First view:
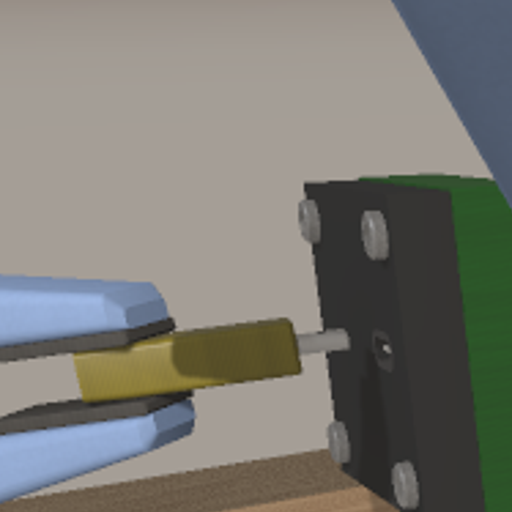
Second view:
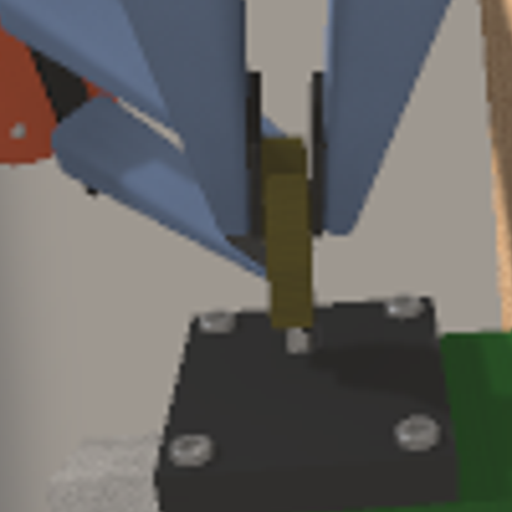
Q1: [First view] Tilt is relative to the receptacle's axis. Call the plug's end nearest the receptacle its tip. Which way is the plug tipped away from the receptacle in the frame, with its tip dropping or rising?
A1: rising
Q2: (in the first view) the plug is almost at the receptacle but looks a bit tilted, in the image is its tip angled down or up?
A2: its tip is angled up.
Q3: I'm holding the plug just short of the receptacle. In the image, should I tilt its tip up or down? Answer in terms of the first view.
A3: Down
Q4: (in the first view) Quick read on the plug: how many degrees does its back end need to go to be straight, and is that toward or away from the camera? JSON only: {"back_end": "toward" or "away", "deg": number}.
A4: {"back_end": "toward", "deg": 9}
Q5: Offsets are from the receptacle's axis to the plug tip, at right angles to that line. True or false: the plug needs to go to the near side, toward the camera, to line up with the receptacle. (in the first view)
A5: True
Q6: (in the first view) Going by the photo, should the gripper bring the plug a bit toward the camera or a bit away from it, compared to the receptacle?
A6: A bit toward the camera, 6.2 mm.
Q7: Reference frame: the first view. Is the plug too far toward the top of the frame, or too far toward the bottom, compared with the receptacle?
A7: Too far toward the top
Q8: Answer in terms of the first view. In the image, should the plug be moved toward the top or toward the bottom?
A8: Bottom
